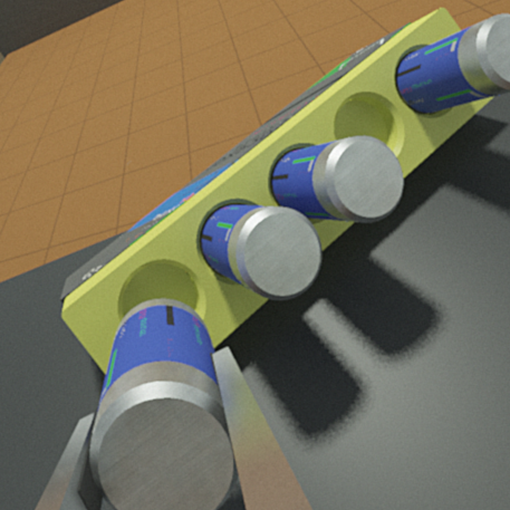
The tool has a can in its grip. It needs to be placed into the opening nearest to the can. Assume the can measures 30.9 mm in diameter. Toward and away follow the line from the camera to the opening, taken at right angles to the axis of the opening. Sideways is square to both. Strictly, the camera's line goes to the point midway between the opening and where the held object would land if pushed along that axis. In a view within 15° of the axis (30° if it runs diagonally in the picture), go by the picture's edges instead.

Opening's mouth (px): [162, 304]
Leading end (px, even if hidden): [162, 343]
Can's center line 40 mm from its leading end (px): [164, 431]
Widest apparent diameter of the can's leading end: 83 px
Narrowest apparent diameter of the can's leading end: 81 px
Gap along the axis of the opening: 34.8 mm
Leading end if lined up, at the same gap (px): [181, 332]
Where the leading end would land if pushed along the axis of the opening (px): [147, 313]
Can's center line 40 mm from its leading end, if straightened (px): [194, 408]

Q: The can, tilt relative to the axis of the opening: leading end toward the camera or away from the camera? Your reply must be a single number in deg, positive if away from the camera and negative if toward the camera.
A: -1

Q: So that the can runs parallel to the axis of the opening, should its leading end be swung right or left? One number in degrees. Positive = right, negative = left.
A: -12
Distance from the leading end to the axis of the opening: 7.1 mm
